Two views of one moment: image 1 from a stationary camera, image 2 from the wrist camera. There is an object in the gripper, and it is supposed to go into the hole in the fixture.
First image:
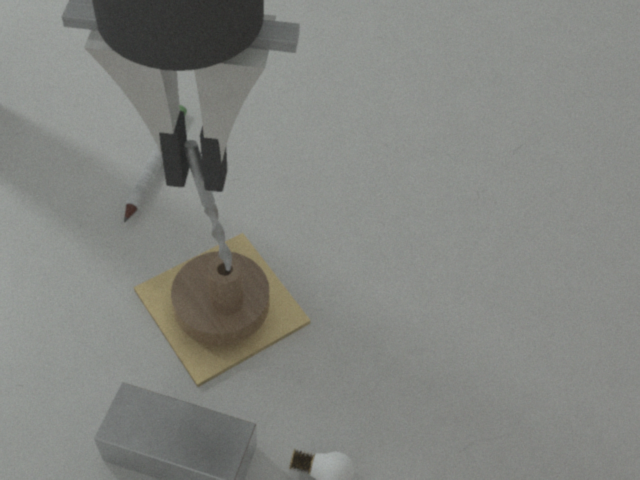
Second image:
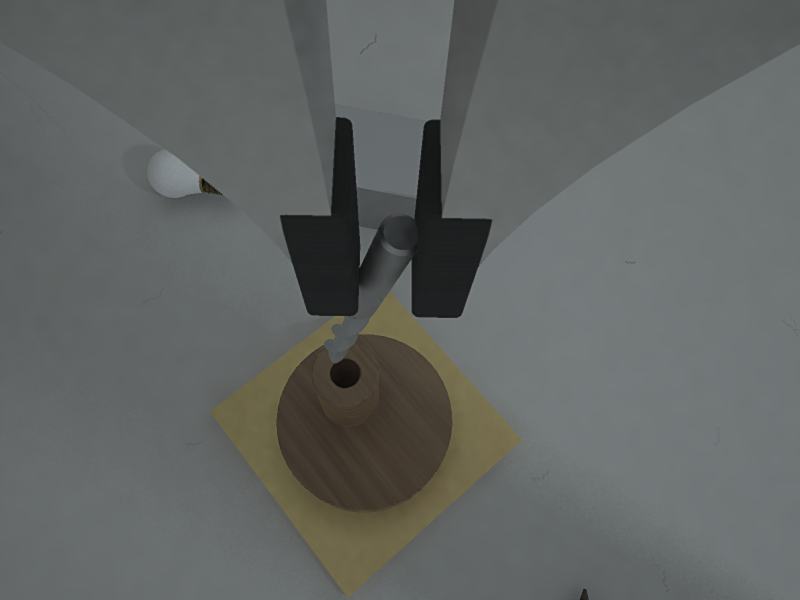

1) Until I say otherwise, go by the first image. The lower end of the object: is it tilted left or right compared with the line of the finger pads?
right

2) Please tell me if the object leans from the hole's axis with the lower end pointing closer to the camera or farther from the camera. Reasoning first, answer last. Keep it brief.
If it were straight, the object would be seen about 35° from end-on
It's seen about 42° from end-on
Its upper end leans 42 - 35 = 7° farther from the camera, so its lower end points closer to the camera
Answer: closer

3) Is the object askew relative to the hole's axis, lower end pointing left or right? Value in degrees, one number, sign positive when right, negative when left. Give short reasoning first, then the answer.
Lower end at [228, 265]
50 mm back along its center line: [208, 203]
If it were straight, that would be at [225, 210]
The difference has a component of 16.0 px left
At about 1.98 px/mm, that's 16.0 / 1.98 = 8.1 mm
Its upper end leans asin(8.1 / 50) = 9° that way, so its lower end points right
Answer: 9

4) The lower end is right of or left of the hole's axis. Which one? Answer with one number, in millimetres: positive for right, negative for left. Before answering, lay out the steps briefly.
Lower end at [228, 265], hole at [225, 268]
Gap along the axis ≈ 9.0 mm
Pushed straight in, it lands at [228, 275]
Its miss has a component of 3.6 px right
Scale that way ≈ 1.78 px/mm
Offset = 3.6 / 1.78 = 2.0 mm
Answer: 2.0

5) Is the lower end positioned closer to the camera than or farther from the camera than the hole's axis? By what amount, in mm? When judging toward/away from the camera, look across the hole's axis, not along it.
closer, 4.3 mm
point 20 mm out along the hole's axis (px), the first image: [223, 248]
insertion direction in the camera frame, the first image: [-0.06, 0.59, 0.80]
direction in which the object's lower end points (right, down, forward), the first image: [0.12, 0.66, 0.74]
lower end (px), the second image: [333, 351]
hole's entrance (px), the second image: [345, 372]
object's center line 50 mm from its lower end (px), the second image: [360, 303]
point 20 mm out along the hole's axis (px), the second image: [341, 353]
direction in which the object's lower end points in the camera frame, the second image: [-0.21, 0.28, 0.94]
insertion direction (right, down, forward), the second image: [-0.03, 0.37, 0.93]
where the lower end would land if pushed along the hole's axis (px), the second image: [335, 360]

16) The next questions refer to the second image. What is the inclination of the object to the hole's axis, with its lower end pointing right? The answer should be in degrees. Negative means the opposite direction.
-9

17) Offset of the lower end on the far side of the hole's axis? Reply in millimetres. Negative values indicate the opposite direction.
4.4

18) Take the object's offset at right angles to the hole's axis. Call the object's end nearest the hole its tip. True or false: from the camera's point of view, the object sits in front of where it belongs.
False
